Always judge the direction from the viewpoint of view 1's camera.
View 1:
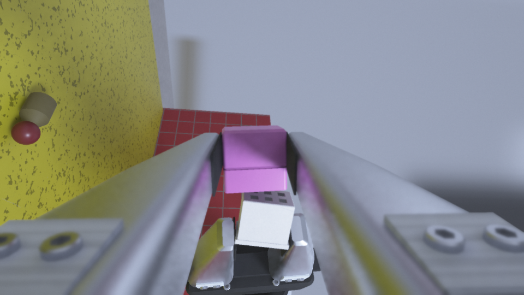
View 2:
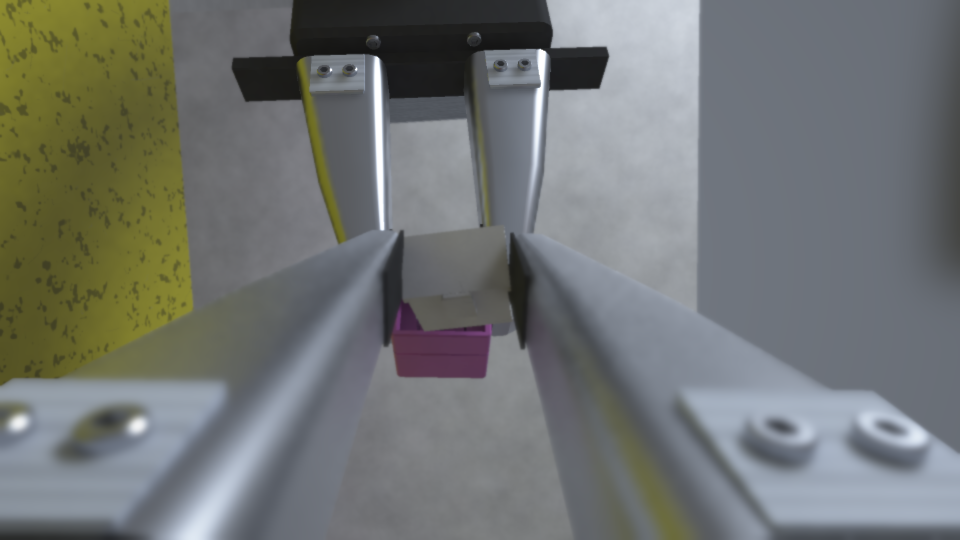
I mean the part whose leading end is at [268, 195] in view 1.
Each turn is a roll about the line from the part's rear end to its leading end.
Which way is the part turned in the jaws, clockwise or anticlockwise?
Clockwise
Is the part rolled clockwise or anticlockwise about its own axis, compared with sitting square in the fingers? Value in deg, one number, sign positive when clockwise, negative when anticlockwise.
+4
